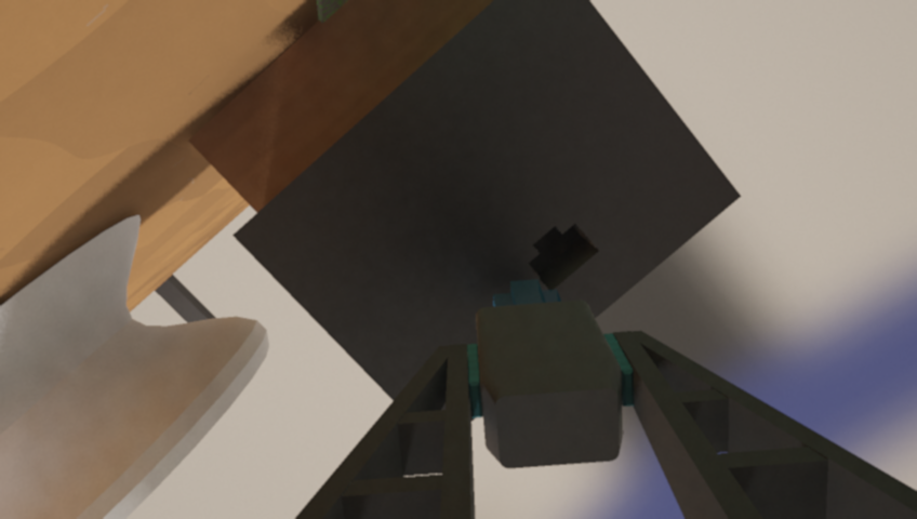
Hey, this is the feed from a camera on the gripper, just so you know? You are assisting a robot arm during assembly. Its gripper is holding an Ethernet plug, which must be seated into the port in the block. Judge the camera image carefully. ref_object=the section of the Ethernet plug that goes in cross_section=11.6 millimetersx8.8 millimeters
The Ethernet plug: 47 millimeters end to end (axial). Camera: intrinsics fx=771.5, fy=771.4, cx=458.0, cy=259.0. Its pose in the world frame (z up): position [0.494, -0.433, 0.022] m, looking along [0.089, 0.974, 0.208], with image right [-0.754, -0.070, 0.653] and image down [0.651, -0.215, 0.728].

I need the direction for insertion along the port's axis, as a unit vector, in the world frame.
[0.00, 1.00, 0.00]

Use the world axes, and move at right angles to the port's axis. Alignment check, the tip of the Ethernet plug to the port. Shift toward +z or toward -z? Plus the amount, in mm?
+z, 0.1 mm

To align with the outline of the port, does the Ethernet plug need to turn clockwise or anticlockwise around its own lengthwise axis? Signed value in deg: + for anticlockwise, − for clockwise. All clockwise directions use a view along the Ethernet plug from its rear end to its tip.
36

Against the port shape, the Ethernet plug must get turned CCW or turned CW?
CCW

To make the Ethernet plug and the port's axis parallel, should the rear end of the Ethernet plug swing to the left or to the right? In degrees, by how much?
Right, 4°

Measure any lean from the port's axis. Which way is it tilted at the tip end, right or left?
right

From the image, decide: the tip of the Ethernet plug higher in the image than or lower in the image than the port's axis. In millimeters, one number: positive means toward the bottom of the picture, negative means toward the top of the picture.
7.3

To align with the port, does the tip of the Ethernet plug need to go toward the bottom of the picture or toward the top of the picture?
Up

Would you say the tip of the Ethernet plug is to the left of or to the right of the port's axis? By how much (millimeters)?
Left, 8.6 mm

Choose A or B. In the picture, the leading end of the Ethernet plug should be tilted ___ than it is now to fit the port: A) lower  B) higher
A

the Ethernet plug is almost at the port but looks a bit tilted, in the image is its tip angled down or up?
its tip is angled up.

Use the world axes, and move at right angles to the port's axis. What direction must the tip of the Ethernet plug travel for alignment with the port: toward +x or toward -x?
-x

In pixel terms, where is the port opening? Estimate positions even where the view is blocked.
(563, 257)

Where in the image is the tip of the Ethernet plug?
(525, 308)

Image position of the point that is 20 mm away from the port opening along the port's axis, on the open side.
(587, 282)

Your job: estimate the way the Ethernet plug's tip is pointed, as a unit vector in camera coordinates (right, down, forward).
[0.00, -0.26, 0.97]

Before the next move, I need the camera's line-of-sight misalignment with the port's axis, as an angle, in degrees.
17°

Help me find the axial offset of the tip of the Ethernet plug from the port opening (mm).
9.5 mm

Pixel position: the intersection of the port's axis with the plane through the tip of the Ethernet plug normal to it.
(573, 268)

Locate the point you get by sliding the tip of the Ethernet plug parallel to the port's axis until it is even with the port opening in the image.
(518, 295)
